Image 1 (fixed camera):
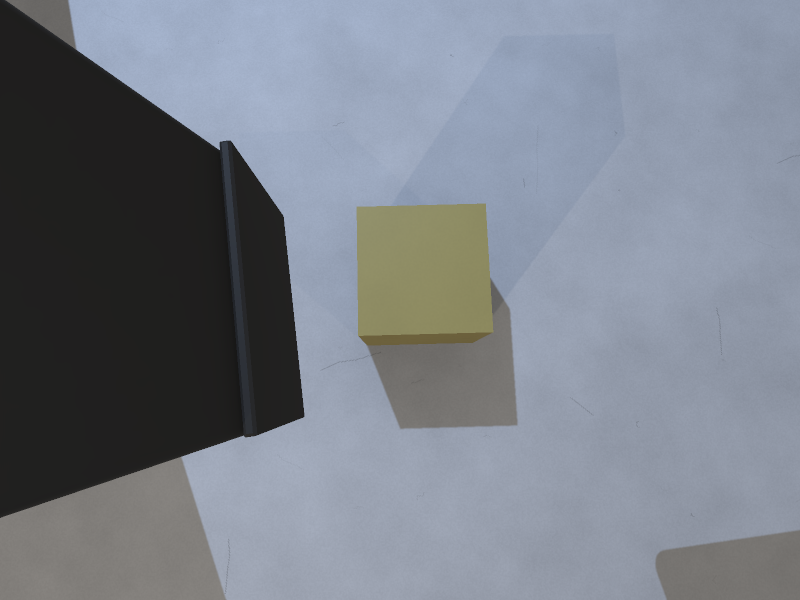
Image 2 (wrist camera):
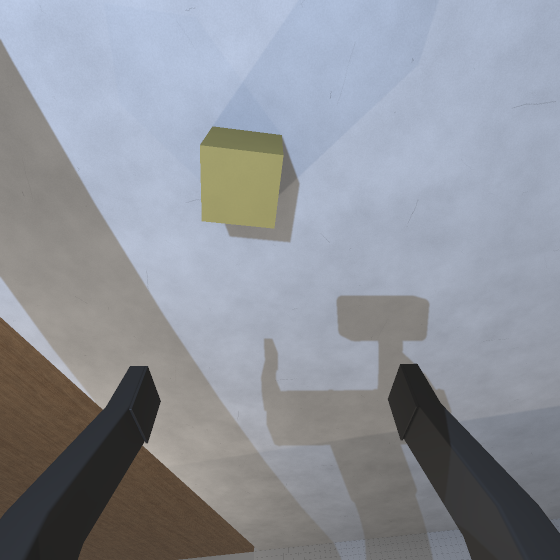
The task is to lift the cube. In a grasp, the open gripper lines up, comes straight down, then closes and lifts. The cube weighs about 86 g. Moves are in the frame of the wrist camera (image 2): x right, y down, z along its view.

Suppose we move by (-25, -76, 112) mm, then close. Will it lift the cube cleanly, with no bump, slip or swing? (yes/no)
no

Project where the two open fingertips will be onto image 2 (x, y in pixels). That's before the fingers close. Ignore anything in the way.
(180, 225) and (303, 225)

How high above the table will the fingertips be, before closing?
23 mm

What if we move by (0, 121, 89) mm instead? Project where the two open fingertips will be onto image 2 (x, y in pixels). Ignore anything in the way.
(208, 529) and (344, 527)

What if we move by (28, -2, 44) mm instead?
(244, 352) and (418, 351)

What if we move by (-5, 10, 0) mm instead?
(142, 413) and (381, 410)

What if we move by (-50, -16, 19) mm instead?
(53, 331) and (259, 330)

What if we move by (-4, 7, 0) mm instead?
(142, 404) and (381, 401)

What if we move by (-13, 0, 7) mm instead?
(127, 378) and (353, 376)

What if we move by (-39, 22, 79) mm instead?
(140, 379) and (283, 378)

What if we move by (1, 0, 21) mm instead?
(176, 368) and (379, 367)
